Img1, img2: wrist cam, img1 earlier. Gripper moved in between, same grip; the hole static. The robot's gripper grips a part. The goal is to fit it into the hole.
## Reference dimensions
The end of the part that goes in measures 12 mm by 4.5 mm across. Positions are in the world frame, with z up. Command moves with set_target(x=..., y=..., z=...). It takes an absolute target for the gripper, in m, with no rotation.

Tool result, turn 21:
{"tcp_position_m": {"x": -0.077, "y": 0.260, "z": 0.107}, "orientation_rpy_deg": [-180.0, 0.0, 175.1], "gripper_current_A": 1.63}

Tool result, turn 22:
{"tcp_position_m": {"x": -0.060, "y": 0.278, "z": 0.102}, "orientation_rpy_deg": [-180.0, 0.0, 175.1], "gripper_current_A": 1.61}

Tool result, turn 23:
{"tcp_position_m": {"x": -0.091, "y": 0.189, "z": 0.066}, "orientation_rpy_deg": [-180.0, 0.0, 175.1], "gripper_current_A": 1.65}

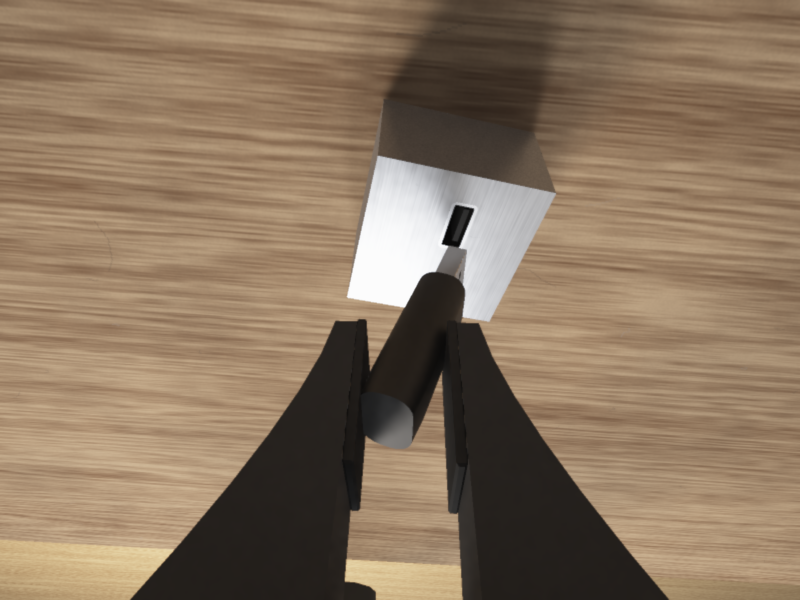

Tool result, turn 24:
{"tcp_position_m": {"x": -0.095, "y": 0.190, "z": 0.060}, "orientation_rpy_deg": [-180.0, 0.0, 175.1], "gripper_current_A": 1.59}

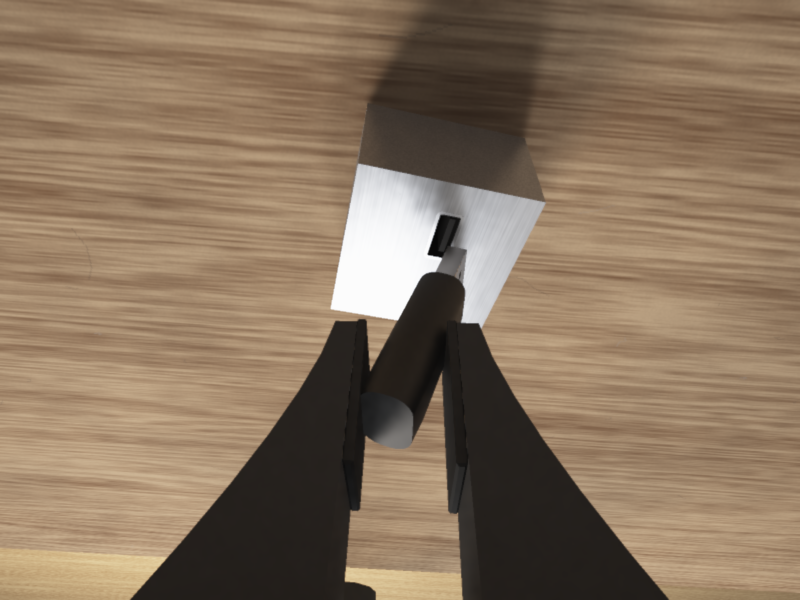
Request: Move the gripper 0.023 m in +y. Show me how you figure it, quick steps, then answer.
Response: Now at {"x": -0.095, "y": 0.190, "z": 0.060}
Move by {"x": 0.000, "y": 0.023, "z": 0.000}
x: -0.095 + 0.000 = -0.095
y: 0.190 + 0.023 = 0.213
z: 0.060 + 0.000 = 0.060
So: set_target(x=-0.095, y=0.213, z=0.060)

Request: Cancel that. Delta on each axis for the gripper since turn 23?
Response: {"x": -0.004, "y": 0.001, "z": -0.006}

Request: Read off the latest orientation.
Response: [-180.0, 0.0, 175.1]

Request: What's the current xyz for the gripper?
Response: {"x": -0.095, "y": 0.190, "z": 0.060}
